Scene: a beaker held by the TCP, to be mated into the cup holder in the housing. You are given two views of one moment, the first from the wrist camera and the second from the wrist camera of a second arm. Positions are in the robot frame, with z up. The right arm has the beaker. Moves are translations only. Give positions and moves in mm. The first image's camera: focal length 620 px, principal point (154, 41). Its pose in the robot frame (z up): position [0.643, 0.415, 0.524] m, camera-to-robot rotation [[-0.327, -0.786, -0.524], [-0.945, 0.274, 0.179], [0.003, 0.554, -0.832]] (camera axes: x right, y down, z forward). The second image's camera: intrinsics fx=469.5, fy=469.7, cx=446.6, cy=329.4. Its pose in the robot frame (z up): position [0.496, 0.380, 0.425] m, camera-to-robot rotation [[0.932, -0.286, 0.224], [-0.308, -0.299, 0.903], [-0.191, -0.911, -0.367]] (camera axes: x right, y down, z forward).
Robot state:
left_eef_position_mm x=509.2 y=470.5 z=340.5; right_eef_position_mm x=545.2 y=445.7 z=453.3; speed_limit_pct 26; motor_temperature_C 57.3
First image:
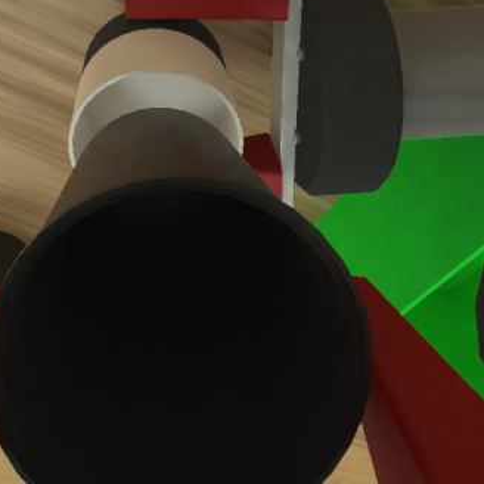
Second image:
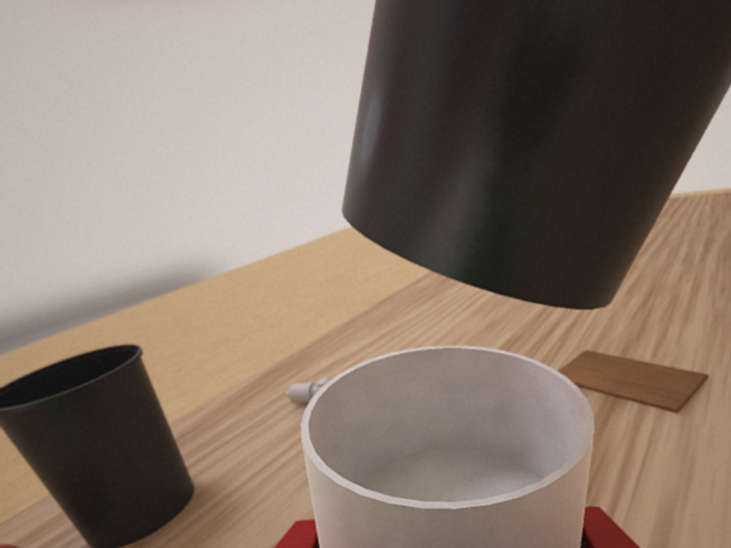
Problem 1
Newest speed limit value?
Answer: 26%
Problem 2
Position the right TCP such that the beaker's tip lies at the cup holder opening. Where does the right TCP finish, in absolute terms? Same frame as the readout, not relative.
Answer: x=534.6 y=450.2 z=423.2
